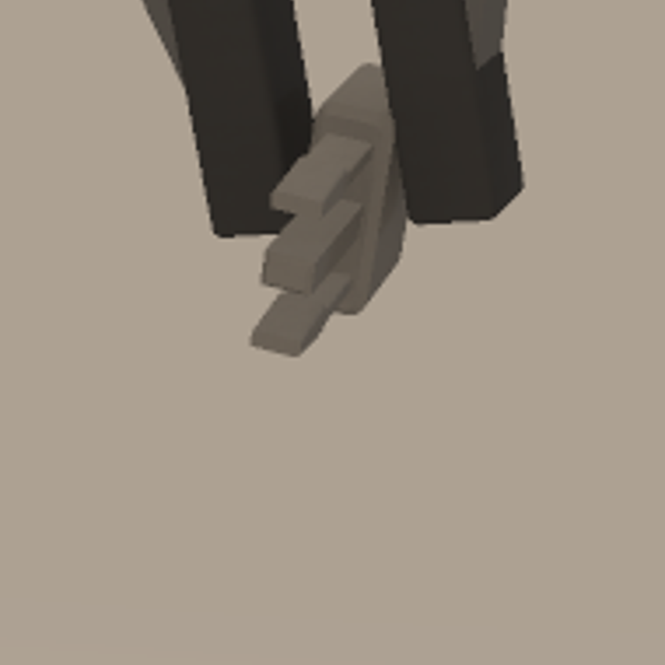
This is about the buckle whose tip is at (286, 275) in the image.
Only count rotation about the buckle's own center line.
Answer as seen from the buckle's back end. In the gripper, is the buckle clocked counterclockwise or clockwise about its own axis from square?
Counterclockwise

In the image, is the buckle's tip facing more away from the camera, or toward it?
Toward
